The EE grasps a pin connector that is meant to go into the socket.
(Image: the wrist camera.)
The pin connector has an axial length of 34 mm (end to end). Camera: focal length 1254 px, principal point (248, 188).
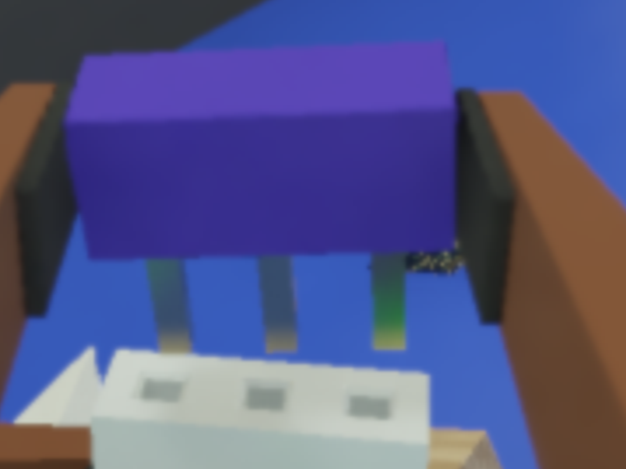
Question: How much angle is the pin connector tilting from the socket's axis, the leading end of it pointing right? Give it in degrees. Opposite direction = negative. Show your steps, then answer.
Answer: Leading end at (282, 341)
30 mm back along its center line: (262, 114)
If it were straight, that would be at (288, 93)
The difference has a component of 25.1 px left
At about 9.89 px/mm, that's 25.1 / 9.89 = 2.5 mm
Its rear end leans asin(2.5 / 30) = 5° that way, so its leading end points right
So: 5
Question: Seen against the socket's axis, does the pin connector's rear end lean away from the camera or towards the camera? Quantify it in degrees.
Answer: Towards, 9 deg
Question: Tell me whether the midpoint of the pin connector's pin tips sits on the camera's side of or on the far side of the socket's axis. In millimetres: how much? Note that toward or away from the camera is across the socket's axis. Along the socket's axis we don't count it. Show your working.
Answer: Leading end at (282, 341), socket at (264, 394)
Gap along the axis ≈ 6.4 mm
Pushed straight in, it lands at (281, 389)
Its miss has a component of 5.5 px away from the camera
Scale that way ≈ 5.04 px/mm
Offset = 5.5 / 5.04 = 1.1 mm
So: Far side, 1.1 mm
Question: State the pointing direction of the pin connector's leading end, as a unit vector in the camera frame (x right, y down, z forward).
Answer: [0.08, 0.82, 0.57]
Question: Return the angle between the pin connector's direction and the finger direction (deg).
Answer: 81 deg
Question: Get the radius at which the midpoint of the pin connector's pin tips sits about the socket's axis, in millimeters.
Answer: 2.2 mm
